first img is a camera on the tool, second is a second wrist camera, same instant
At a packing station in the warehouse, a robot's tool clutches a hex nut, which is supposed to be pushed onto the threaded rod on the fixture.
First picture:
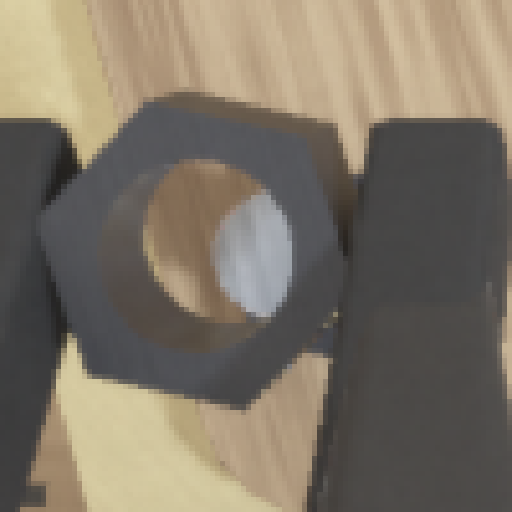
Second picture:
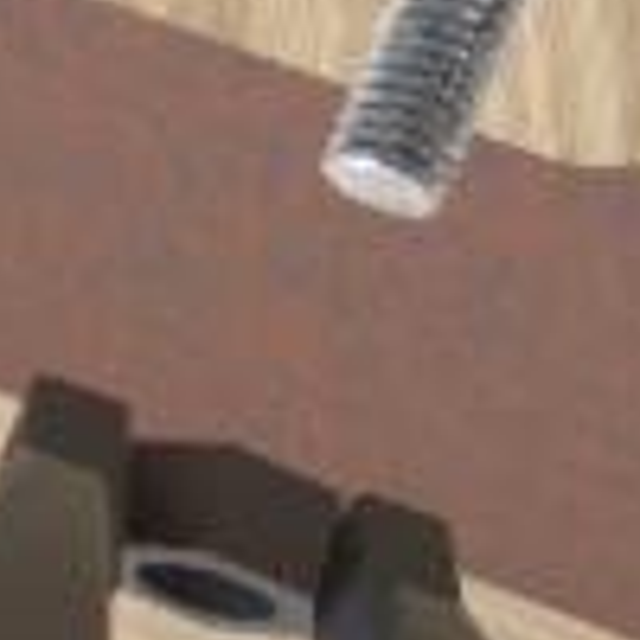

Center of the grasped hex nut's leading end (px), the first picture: (234, 233)
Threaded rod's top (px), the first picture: (279, 252)
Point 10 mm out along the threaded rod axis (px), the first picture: (248, 246)
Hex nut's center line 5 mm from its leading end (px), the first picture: (206, 250)
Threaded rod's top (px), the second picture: (379, 189)
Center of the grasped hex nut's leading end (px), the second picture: (237, 485)
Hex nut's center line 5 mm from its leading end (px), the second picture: (214, 563)
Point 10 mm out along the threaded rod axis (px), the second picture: (318, 337)
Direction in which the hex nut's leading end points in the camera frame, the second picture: [0.27, -0.87, 0.41]
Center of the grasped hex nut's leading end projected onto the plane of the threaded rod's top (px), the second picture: (362, 183)
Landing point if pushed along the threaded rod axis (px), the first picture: (297, 248)

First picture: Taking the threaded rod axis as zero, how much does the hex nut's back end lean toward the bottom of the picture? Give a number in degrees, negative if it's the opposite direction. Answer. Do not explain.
11

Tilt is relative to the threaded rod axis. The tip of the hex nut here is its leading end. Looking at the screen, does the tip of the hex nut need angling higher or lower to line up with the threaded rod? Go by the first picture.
Lower

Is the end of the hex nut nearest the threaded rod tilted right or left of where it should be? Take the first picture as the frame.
right

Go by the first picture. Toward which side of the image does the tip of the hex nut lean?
Right

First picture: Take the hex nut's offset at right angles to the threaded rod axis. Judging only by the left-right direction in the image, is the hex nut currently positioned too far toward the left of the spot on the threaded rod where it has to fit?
No

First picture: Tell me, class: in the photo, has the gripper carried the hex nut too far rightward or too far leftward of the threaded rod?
It has carried it too far rightward.

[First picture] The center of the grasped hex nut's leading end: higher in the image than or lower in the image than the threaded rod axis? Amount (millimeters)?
0 mm

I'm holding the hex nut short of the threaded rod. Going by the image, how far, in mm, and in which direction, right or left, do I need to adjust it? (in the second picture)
1 mm, right

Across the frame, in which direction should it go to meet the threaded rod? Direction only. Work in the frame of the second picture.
right
